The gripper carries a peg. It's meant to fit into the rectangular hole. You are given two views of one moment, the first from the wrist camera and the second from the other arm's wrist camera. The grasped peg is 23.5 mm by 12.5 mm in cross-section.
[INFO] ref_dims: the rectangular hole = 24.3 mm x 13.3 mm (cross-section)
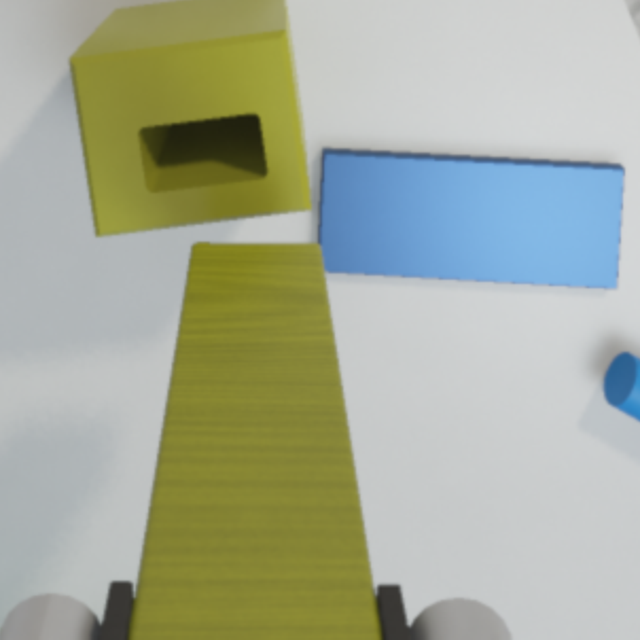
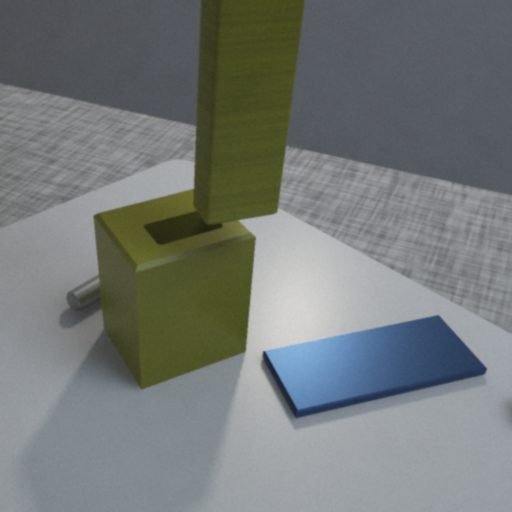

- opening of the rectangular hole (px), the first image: [202, 153]
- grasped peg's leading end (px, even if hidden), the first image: [256, 273]
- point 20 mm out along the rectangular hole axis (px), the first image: [193, 192]
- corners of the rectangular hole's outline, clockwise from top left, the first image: [137, 127], [259, 112], [269, 178], [146, 193]
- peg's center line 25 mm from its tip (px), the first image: [255, 349]
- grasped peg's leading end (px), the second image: [234, 211]
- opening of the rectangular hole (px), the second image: [183, 226]
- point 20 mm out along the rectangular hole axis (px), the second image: [183, 172]
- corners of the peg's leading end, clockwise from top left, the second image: [196, 208], [259, 198], [273, 214], [208, 225]
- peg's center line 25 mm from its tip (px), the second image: [241, 135]
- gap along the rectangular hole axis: 14 mm
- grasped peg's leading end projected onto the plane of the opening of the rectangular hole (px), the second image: [232, 248]
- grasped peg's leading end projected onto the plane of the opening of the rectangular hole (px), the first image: [257, 240]
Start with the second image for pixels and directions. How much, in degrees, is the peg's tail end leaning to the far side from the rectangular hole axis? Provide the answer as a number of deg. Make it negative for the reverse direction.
1
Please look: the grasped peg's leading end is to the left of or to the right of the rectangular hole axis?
right
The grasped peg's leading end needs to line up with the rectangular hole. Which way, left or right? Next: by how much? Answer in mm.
16 mm left
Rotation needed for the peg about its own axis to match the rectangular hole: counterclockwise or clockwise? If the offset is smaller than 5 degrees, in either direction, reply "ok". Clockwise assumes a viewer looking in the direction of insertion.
counterclockwise
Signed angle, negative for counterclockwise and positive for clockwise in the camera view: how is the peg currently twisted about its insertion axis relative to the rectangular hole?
8°
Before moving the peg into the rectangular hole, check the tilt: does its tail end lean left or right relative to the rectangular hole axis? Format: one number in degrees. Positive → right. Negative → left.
1
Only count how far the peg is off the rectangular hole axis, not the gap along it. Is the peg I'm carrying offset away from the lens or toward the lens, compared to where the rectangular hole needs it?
It's offset toward the lens.
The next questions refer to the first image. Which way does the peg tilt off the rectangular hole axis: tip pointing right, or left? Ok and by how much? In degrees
1 degree left
